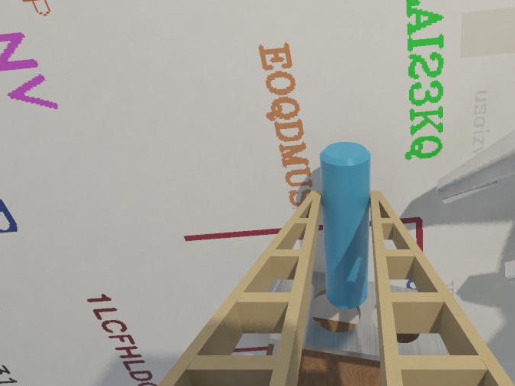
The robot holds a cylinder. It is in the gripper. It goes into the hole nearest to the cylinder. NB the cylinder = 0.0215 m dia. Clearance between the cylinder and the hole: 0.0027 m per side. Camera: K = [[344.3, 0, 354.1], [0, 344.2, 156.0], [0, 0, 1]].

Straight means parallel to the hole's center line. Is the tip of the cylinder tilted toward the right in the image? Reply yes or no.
yes

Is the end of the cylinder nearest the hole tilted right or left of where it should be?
right

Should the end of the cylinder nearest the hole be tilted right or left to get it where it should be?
left

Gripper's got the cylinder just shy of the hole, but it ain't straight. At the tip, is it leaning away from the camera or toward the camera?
Away

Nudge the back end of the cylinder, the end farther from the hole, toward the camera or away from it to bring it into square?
Away from it

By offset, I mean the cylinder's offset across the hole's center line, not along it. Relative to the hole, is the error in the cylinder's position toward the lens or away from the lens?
Away from the lens

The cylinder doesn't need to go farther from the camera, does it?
No, it doesn't.

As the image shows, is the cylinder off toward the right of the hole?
Yes

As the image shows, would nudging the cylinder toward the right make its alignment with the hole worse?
Yes
